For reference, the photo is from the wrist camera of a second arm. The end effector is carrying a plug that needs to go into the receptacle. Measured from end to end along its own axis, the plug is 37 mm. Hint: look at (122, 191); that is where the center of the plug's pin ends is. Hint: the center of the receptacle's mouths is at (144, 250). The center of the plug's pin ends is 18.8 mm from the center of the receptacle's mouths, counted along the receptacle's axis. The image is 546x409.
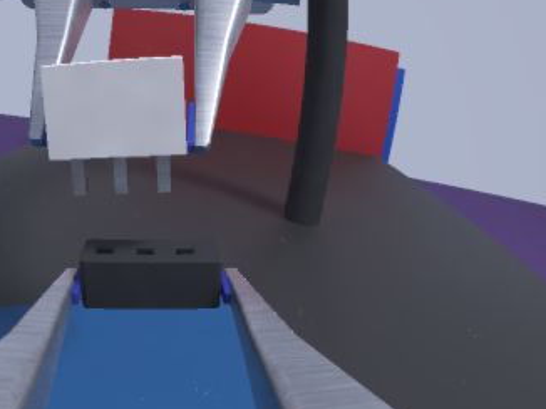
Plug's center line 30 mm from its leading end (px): (115, 85)
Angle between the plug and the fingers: 52°
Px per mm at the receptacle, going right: 3.3
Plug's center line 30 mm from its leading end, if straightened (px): (121, 85)
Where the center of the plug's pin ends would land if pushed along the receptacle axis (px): (124, 252)

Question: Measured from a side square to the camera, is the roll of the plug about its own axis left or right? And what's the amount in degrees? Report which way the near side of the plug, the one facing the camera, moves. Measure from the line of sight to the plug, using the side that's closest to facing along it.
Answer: Left, 8°

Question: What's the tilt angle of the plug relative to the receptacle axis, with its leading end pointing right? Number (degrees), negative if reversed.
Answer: 3

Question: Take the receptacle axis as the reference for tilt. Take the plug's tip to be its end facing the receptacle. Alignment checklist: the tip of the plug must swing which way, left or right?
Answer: left
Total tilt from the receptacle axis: 3°
